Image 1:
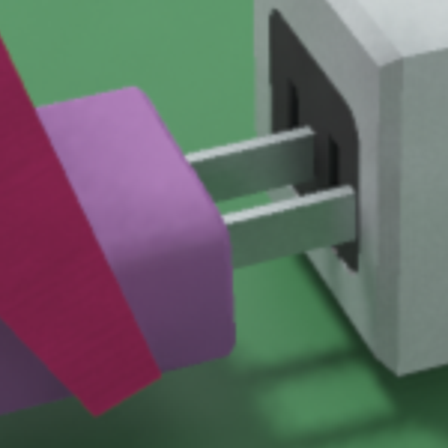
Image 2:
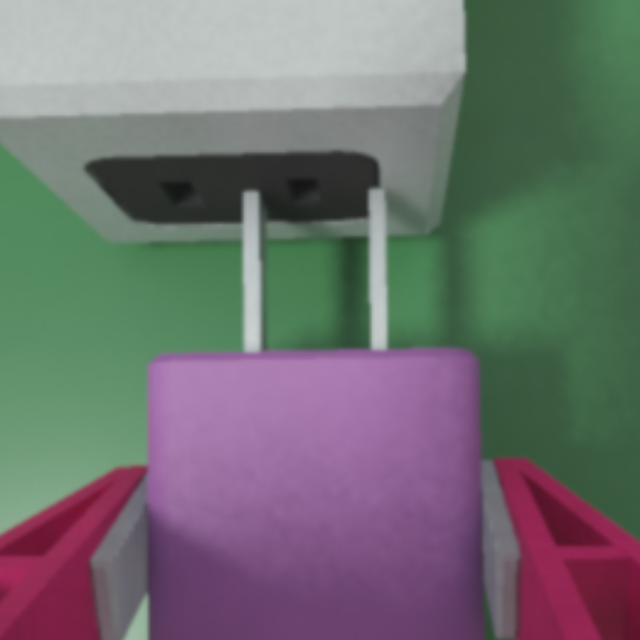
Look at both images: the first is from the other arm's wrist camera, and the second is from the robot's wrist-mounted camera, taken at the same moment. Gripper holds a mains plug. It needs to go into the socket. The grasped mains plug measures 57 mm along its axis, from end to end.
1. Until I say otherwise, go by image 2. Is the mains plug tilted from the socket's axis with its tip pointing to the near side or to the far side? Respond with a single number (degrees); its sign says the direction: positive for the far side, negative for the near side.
-1
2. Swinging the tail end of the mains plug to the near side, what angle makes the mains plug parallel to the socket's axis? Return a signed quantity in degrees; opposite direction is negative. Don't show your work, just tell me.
1
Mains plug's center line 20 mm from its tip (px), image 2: [318, 387]
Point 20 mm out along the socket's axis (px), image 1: [144, 176]
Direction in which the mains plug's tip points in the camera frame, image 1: [0.91, -0.22, 0.36]
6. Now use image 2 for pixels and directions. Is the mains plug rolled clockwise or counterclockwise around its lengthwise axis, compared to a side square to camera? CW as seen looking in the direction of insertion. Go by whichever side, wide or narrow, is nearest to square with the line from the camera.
Counterclockwise
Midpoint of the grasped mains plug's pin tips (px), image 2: [316, 196]
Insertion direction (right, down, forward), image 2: [-0.02, -1.00, 0.09]
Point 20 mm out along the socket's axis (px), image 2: [245, 385]
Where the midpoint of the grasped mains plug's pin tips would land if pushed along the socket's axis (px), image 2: [316, 194]
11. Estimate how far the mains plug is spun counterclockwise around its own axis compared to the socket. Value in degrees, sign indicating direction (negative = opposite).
0
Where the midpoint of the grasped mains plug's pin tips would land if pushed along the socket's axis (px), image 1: [336, 181]
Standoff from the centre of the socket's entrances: 0.3 mm
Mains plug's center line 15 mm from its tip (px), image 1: [207, 212]
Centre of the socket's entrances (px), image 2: [244, 193]
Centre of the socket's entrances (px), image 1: [312, 140]
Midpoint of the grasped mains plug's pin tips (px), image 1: [334, 181]
